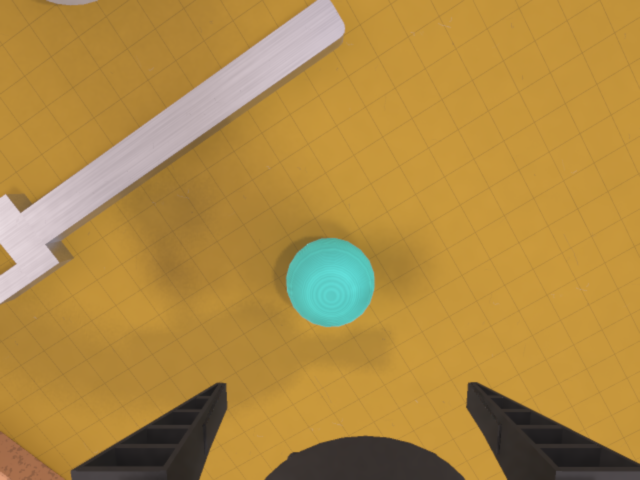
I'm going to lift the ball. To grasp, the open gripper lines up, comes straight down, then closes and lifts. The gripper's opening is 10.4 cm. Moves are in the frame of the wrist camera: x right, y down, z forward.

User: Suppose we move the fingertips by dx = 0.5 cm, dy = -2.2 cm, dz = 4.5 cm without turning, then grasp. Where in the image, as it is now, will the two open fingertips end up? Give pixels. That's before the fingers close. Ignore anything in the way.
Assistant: (256, 321) and (441, 321)

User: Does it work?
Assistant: No.
